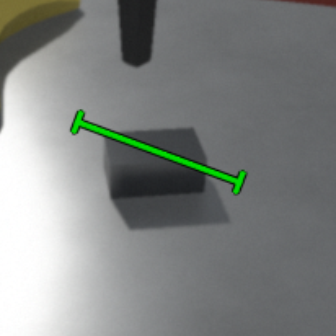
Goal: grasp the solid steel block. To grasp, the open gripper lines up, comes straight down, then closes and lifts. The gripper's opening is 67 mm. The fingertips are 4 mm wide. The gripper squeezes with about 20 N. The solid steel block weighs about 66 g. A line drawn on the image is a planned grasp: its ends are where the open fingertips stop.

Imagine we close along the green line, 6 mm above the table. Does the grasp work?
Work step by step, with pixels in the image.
Open fingertips: (77, 122) and (239, 182)
Way in: clear.
The fingers overlap it by 8 mm from their tips.
They meet a corner or a slope.
That's too steep for friction to hold.
Answer: No.
